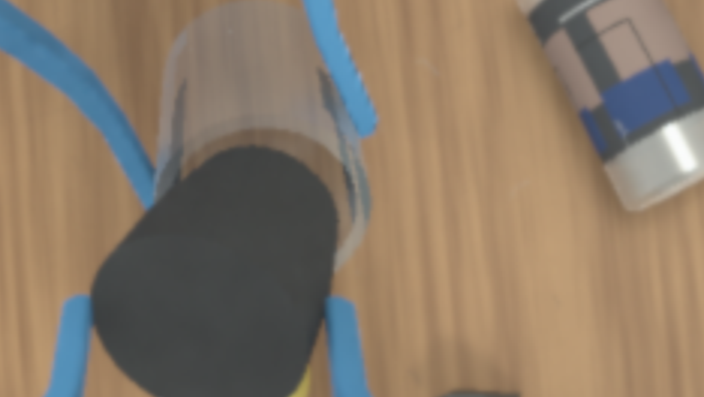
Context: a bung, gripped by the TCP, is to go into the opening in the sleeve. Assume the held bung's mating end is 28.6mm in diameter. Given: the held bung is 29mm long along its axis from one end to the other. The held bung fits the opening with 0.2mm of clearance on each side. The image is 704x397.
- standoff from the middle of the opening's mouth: 4 mm
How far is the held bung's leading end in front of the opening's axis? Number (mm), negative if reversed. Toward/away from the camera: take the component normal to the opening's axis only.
+2
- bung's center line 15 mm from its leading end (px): [230, 271]
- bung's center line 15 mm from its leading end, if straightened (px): [266, 274]
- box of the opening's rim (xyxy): [168, 127, 356, 284]
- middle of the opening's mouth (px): [262, 209]
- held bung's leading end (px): [263, 213]
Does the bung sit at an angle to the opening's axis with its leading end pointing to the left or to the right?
right
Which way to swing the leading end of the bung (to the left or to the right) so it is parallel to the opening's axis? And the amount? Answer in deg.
19° left
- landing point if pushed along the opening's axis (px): [262, 198]
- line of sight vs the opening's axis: 34°
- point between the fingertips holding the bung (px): [209, 307]
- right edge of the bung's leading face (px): [339, 223]
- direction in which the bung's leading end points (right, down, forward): [0.34, -0.50, 0.80]
